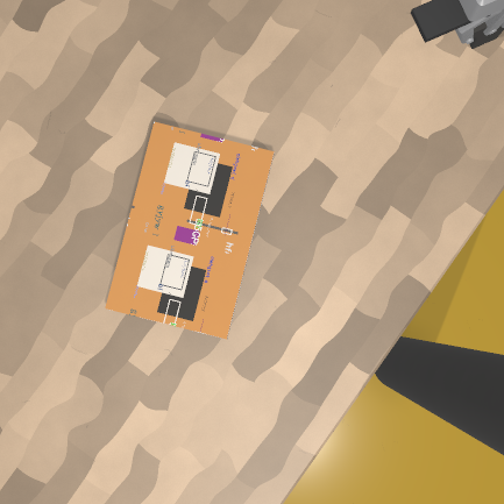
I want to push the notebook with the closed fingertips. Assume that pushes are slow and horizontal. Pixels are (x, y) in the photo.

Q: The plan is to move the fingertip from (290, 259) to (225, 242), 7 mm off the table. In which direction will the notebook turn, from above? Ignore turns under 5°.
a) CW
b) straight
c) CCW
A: b
